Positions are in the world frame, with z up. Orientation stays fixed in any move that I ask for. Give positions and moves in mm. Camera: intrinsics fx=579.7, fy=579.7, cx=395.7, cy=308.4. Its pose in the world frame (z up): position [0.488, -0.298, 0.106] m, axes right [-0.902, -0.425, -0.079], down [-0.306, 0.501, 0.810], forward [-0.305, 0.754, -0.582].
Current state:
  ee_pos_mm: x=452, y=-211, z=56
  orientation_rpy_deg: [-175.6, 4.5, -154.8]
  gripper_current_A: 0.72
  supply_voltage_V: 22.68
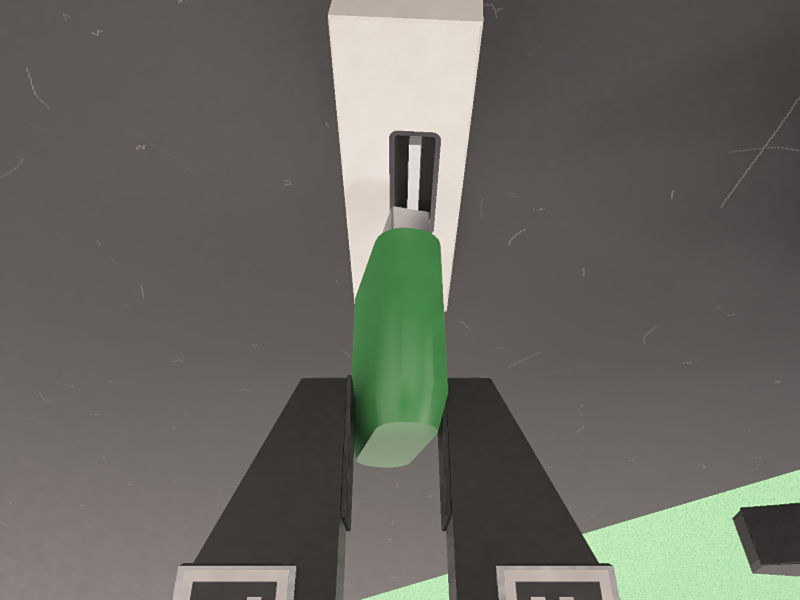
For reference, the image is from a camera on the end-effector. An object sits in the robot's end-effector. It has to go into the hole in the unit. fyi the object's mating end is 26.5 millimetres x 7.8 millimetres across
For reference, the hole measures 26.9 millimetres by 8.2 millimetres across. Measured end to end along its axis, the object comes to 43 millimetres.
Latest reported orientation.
[-175.6, 4.5, -154.8]
